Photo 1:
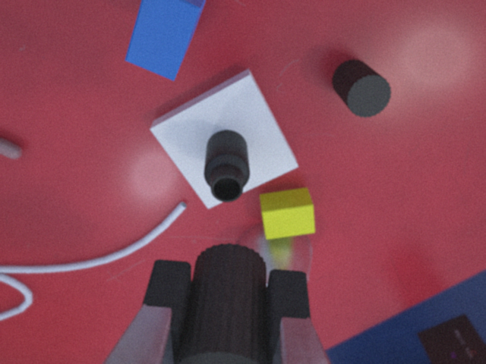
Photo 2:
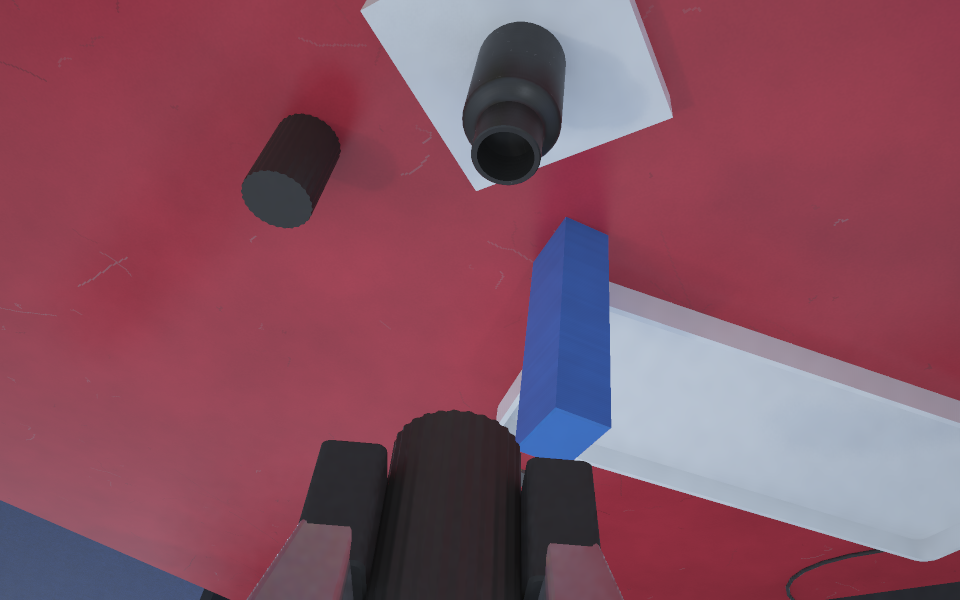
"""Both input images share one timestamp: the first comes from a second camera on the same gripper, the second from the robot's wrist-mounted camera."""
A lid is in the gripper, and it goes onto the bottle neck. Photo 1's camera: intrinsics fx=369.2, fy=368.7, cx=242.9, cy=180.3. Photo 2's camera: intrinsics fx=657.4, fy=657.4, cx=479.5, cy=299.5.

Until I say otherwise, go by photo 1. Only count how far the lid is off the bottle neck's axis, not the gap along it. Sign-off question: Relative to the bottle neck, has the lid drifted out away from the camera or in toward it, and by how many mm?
In toward the camera, 15 mm
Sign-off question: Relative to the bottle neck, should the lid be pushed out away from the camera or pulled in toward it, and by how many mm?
Out away from the camera, 15 mm
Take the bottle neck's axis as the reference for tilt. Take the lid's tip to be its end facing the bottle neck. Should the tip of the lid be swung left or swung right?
It should be swung left.
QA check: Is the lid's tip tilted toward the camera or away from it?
The tip is tilted 7° toward the camera.
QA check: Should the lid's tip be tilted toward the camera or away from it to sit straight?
The tip should be tilted 7° away from the camera.
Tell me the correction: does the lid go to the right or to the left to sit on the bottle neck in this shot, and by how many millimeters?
To the left, 1 millimeter
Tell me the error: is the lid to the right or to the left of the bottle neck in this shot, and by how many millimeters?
To the right, 1 millimeter
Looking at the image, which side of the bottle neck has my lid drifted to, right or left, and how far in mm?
Right, 1 mm
